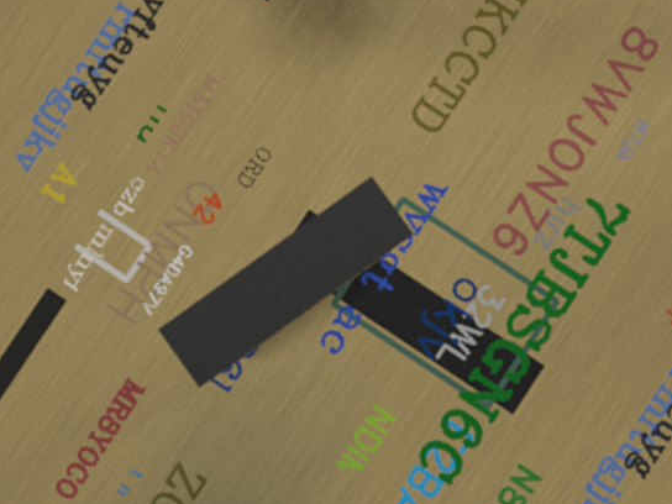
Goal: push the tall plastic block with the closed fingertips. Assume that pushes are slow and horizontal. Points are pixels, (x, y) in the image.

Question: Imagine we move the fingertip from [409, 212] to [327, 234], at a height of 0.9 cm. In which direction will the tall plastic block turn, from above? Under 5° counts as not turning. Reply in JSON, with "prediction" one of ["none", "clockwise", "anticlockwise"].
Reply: {"prediction": "anticlockwise"}
